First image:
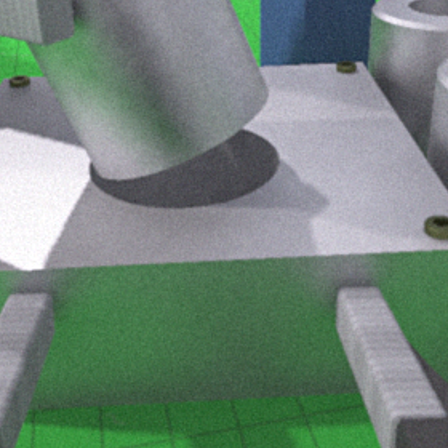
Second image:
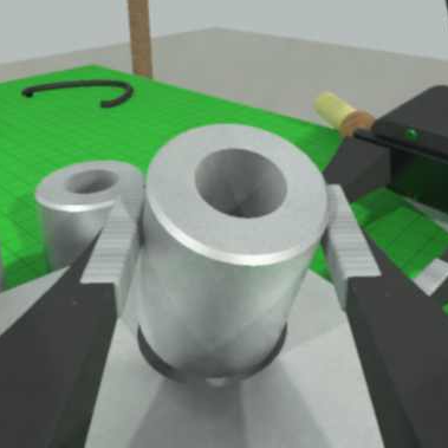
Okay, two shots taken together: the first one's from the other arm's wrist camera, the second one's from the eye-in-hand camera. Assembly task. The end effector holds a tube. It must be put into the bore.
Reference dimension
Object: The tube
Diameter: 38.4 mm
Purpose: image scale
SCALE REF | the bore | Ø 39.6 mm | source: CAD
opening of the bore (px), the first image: x=184, y=160
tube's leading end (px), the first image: x=181, y=127
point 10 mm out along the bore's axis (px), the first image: x=181, y=115
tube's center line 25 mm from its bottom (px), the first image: x=126, y=14
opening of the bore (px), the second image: x=212, y=324
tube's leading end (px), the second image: x=212, y=301
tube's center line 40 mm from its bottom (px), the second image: x=236, y=199
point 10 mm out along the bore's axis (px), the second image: x=211, y=292
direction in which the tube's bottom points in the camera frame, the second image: [-0.17, 0.78, 0.60]
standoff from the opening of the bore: 7 mm
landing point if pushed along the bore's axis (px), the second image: x=212, y=324
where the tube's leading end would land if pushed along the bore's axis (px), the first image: x=183, y=159

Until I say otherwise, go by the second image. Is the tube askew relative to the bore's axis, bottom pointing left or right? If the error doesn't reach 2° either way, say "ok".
left

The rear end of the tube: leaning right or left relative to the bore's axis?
right

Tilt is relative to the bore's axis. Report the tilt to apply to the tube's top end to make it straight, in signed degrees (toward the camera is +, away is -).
-20.4°

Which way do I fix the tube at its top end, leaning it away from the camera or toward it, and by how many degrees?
Away from the camera, 20.4°

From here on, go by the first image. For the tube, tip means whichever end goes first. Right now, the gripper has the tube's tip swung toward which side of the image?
Right
